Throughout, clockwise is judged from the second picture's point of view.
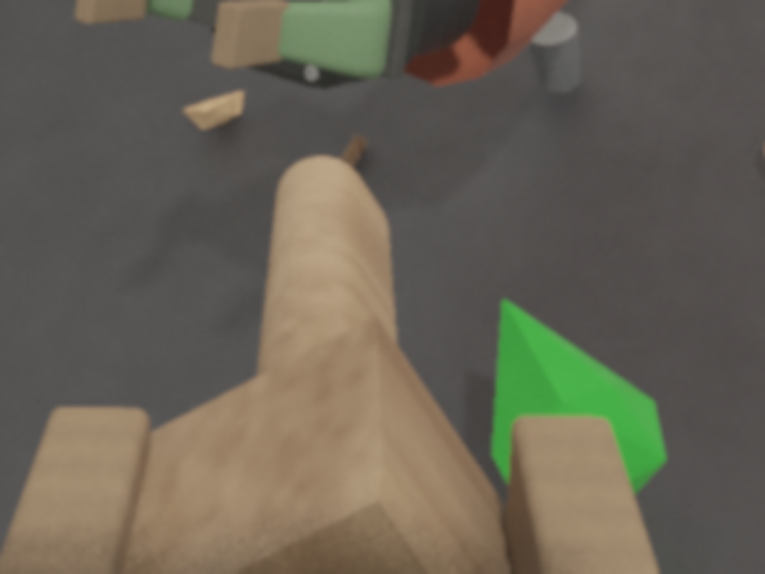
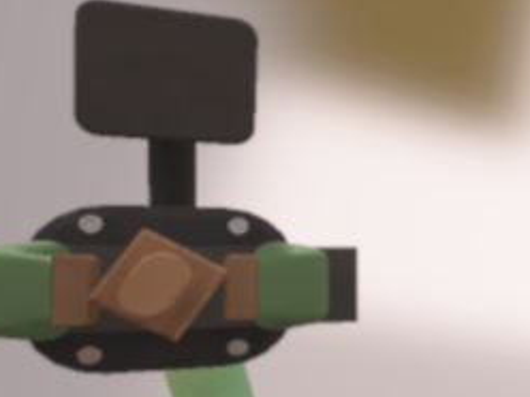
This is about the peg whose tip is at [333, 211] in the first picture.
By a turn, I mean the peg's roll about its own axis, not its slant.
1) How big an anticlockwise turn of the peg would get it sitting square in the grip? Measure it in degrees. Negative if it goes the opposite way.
32
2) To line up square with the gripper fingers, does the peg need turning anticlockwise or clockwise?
anticlockwise
